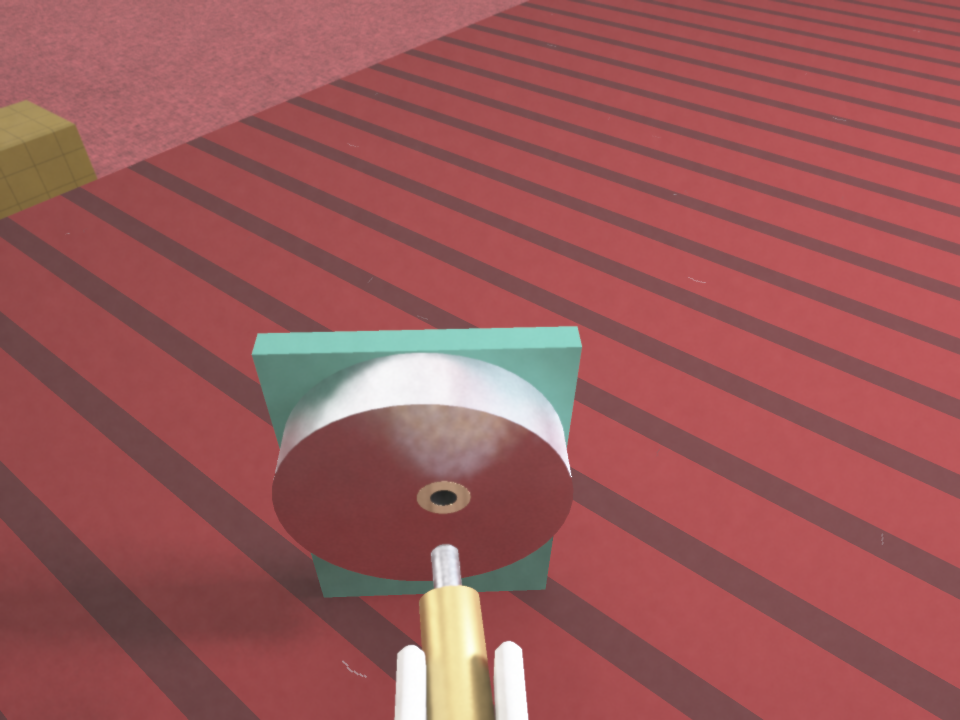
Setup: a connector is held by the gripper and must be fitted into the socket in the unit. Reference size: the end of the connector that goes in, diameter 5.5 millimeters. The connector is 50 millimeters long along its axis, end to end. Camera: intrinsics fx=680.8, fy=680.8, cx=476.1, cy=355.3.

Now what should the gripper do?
Swing the connector's rear end 5° left, pivoting on its tip. Move the connector 2 mm toward the camera. Then push it straight in.

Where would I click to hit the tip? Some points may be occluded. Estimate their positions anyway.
(444, 549)

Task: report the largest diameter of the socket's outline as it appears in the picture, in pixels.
27 px

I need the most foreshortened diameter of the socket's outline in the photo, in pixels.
16 px

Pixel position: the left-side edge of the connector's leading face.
(434, 550)

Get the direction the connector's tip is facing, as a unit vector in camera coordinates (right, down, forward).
[-0.12, -0.69, 0.71]

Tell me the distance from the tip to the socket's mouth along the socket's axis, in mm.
11 mm

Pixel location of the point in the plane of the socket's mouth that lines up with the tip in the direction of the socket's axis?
(443, 502)

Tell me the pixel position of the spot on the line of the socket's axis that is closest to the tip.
(444, 544)

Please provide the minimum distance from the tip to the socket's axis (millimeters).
2 mm
